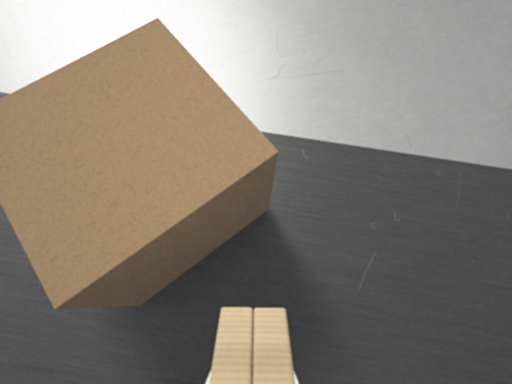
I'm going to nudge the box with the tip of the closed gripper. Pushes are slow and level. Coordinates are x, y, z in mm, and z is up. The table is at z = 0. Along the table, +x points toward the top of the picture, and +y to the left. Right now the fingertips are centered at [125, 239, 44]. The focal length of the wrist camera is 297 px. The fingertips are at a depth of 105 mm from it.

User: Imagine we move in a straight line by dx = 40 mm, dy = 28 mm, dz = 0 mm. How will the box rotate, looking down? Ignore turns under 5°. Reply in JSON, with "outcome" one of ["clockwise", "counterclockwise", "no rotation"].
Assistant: {"outcome": "no rotation"}
